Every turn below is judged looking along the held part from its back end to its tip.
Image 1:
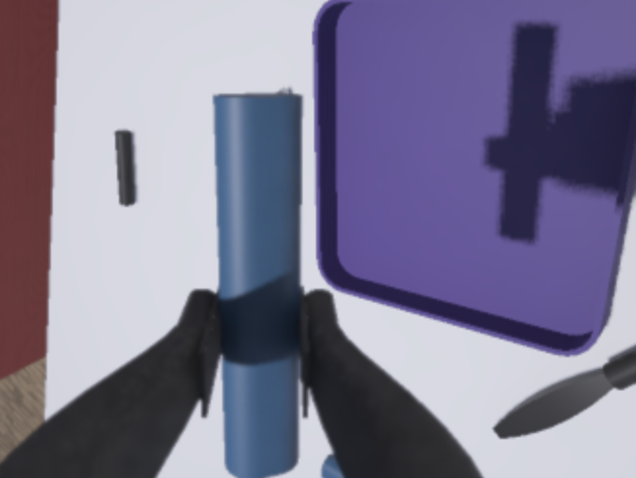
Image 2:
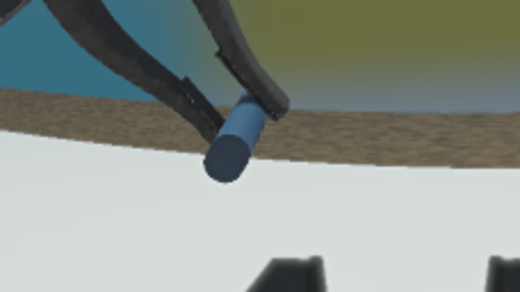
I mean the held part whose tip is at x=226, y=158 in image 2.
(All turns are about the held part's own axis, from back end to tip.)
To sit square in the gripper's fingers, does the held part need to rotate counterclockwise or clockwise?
counterclockwise
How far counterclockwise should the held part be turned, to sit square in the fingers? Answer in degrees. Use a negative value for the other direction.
19
